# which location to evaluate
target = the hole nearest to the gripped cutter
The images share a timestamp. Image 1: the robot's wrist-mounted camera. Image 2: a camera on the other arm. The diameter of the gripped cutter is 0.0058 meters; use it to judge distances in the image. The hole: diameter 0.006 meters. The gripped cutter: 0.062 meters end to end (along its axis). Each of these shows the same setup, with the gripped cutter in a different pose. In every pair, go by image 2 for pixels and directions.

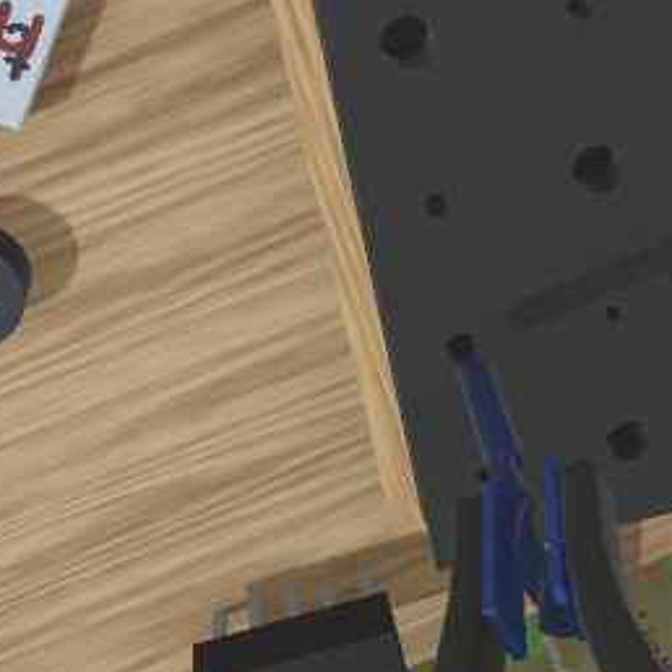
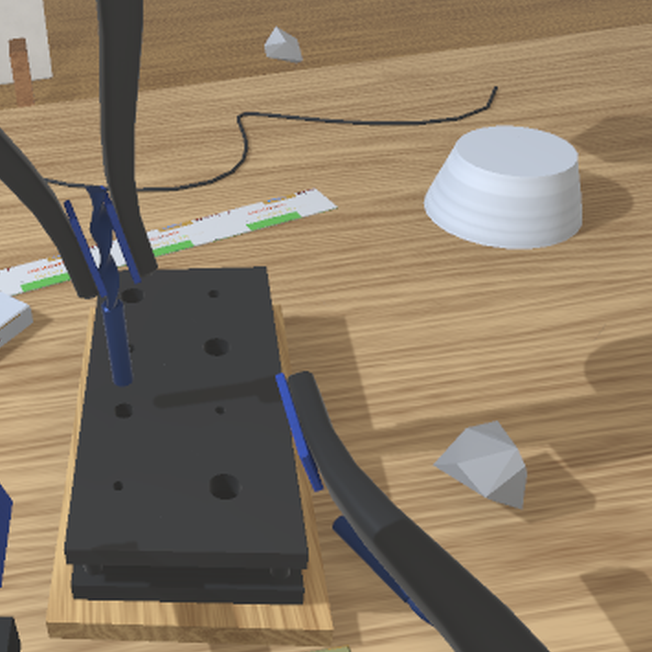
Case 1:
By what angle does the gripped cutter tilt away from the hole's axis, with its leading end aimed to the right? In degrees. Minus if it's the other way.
2
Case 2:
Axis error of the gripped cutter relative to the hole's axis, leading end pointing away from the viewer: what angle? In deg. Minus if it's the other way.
0
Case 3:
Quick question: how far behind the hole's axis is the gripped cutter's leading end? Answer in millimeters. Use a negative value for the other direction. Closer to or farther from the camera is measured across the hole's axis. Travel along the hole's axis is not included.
1.5
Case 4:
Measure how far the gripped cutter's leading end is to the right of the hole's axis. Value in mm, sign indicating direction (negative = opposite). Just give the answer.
0.7
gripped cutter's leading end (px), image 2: [123, 380]
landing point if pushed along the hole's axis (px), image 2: [125, 406]

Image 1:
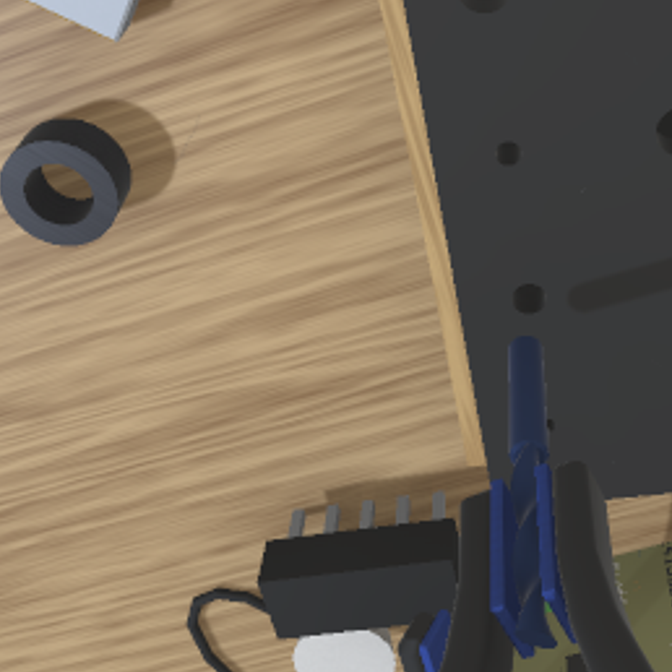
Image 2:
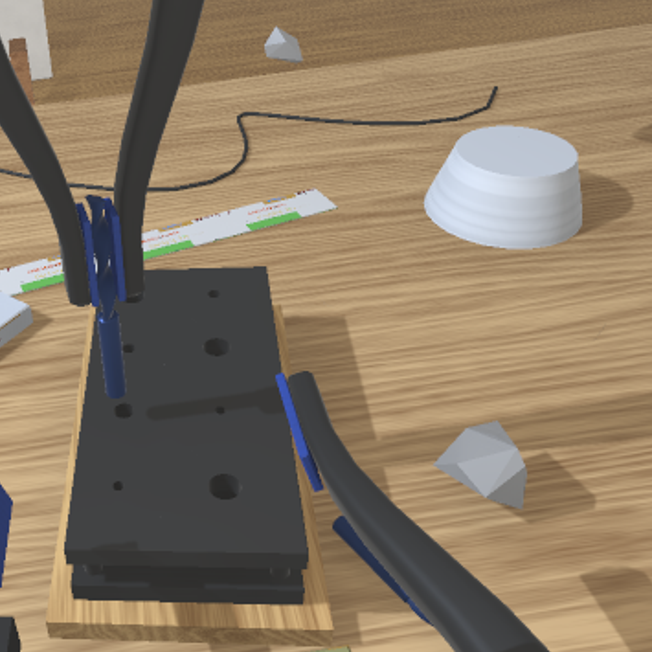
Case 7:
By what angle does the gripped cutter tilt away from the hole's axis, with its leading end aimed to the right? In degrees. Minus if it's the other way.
0
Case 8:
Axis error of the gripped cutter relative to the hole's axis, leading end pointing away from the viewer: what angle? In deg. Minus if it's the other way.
0
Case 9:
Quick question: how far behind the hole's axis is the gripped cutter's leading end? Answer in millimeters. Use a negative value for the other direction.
-2.9
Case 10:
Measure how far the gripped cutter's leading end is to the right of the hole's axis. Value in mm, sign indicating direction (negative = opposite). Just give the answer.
-1.7
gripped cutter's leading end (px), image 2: [116, 392]
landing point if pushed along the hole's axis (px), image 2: [119, 418]
